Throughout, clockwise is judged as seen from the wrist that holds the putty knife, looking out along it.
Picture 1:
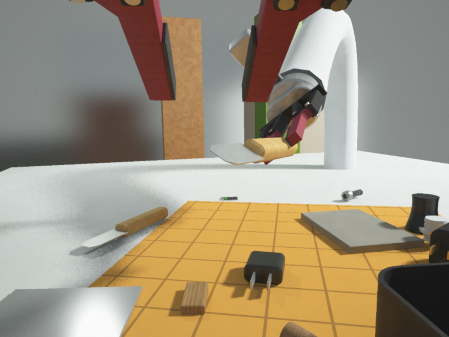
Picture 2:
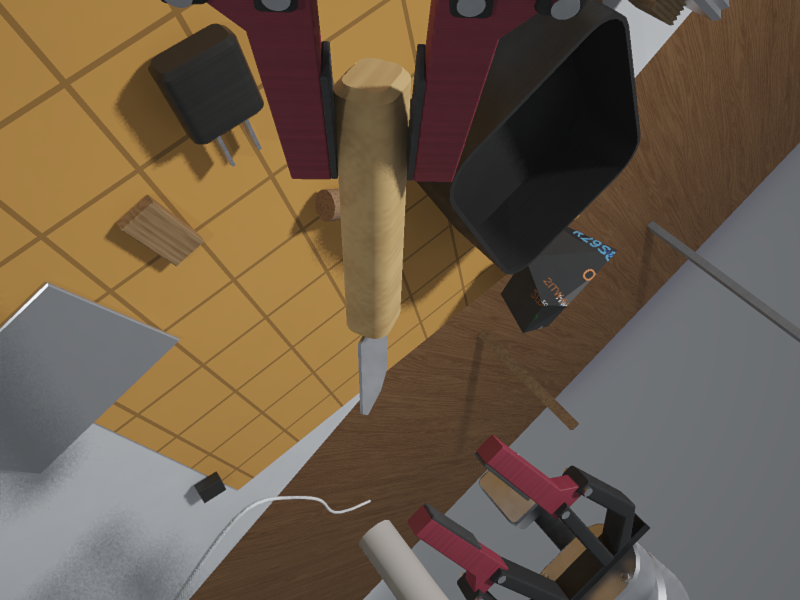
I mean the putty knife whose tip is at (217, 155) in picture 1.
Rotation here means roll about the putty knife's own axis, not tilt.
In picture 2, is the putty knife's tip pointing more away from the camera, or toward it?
Away
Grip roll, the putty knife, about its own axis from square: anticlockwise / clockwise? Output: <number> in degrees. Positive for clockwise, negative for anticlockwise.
+24
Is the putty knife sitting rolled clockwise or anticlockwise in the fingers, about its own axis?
Clockwise
